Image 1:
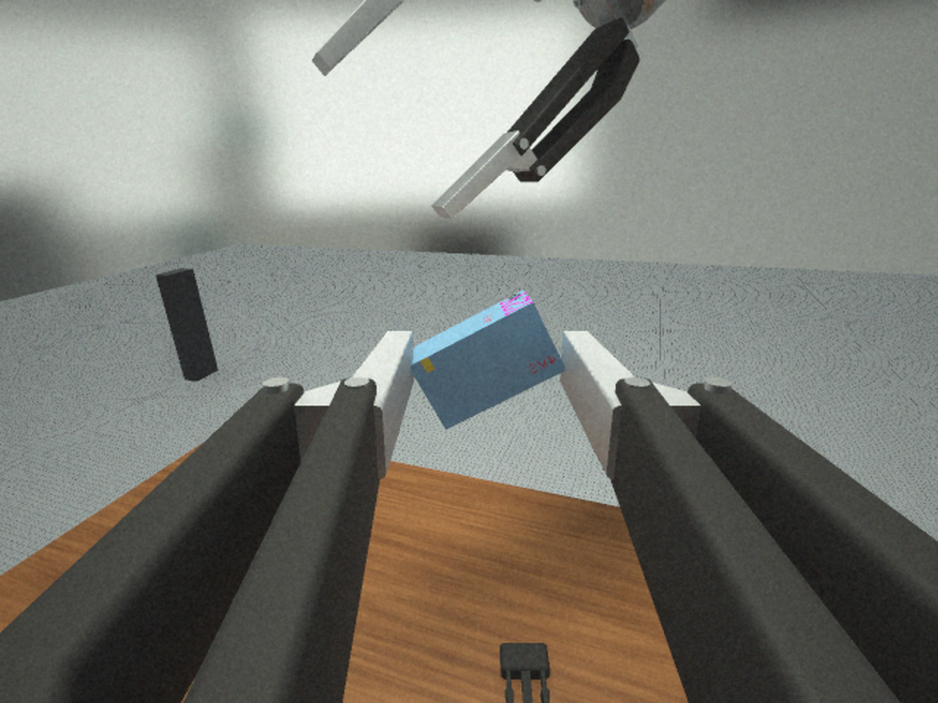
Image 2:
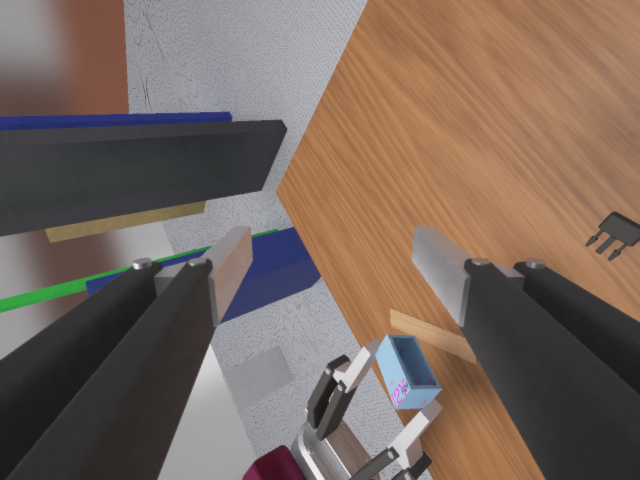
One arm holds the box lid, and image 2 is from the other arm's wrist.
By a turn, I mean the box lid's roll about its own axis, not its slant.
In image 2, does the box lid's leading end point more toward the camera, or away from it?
Toward

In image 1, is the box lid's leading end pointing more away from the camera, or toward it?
Away

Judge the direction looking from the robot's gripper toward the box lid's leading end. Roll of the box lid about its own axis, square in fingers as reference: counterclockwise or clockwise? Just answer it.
Counterclockwise

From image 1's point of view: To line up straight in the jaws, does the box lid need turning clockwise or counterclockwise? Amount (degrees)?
Clockwise, 28°

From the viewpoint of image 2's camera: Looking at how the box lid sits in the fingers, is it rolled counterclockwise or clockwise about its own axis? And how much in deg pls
Clockwise, 28°
